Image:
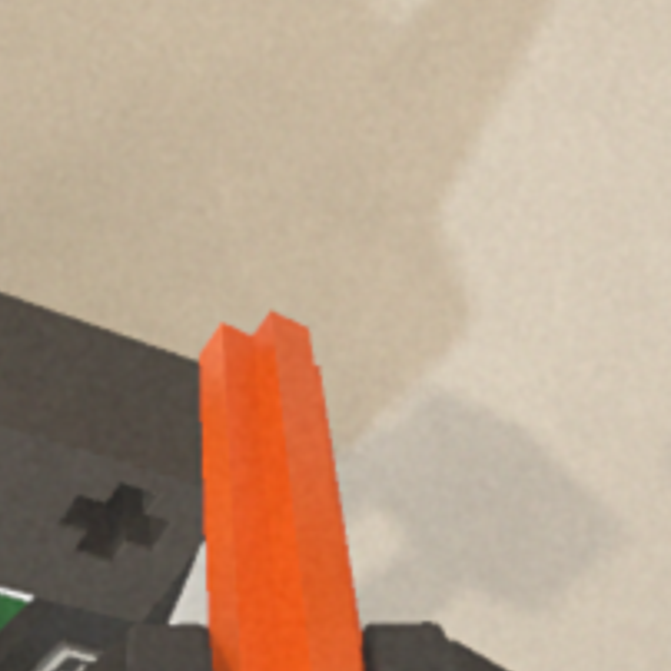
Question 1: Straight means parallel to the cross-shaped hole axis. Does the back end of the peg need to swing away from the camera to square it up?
Yes
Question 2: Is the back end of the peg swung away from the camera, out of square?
No
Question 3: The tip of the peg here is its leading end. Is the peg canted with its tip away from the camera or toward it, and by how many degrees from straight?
Tip away from the camera, 4°
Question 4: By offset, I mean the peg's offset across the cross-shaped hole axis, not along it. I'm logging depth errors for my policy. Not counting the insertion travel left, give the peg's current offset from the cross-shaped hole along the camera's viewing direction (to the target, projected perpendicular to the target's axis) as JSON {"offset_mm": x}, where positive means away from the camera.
{"offset_mm": -27}
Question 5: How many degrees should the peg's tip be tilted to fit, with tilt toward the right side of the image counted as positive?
-6°
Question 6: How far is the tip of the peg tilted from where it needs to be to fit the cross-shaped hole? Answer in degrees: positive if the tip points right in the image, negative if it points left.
+6°
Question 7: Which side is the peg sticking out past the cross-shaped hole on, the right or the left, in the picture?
right
